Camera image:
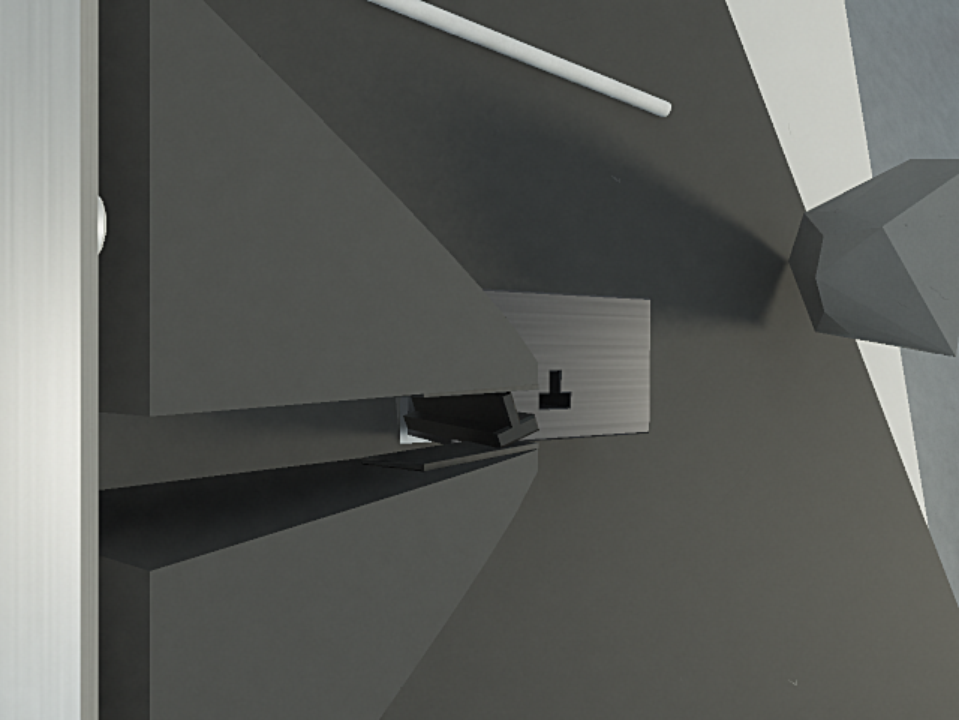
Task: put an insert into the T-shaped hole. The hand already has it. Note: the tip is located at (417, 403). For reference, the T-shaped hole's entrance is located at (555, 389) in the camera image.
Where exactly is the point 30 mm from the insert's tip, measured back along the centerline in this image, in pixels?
(489, 413)
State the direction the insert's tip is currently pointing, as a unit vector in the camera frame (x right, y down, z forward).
[-0.46, 0.00, 0.89]
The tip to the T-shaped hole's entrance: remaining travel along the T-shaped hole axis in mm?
0.6 mm
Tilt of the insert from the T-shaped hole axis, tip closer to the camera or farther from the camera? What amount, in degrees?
farther, 2.1 deg
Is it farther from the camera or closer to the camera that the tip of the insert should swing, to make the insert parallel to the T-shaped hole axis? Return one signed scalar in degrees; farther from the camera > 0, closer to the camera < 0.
-2.1
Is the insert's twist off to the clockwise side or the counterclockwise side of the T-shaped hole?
counterclockwise
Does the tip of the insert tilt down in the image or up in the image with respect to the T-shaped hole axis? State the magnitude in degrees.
down, 0.6 deg
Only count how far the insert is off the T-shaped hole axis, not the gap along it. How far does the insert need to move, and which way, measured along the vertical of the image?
6.1 mm toward the top
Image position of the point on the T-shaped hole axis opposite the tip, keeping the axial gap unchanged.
(556, 389)
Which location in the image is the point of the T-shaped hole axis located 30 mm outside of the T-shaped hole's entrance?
(650, 397)
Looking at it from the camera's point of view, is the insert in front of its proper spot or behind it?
front
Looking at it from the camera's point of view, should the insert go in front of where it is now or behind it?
behind
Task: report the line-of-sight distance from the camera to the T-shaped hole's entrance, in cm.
15.8 cm
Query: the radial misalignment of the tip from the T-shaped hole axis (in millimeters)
33.7 mm
